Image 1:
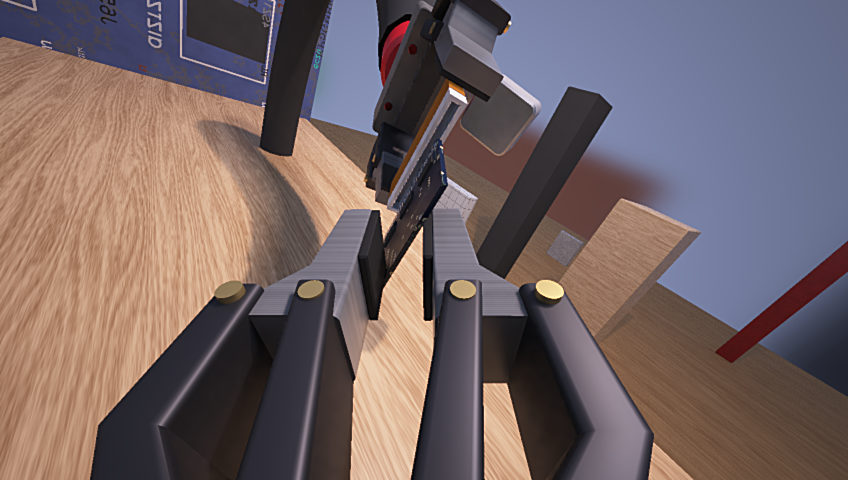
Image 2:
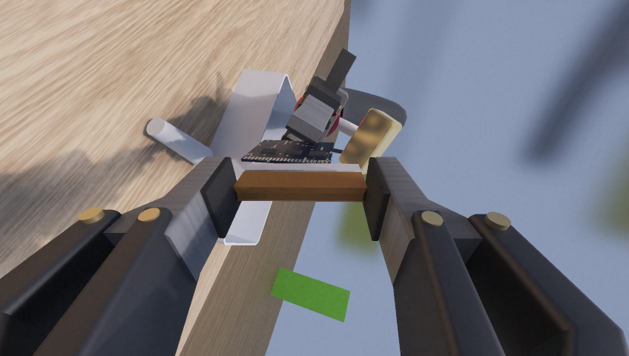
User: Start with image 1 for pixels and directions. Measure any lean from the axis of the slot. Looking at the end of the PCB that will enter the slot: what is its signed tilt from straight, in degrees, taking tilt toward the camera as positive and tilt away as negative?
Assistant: -7°
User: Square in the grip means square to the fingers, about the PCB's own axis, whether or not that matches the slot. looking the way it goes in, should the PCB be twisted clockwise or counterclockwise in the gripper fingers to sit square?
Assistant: counterclockwise
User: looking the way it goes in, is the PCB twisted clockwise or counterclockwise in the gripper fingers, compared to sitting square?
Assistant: clockwise
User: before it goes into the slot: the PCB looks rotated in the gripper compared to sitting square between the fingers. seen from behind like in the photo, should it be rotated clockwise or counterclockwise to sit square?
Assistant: counterclockwise
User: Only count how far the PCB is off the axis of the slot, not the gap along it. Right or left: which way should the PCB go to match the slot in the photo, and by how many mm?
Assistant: Right, 3.6 mm
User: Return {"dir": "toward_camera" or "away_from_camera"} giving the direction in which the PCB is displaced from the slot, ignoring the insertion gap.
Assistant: {"dir": "away_from_camera"}
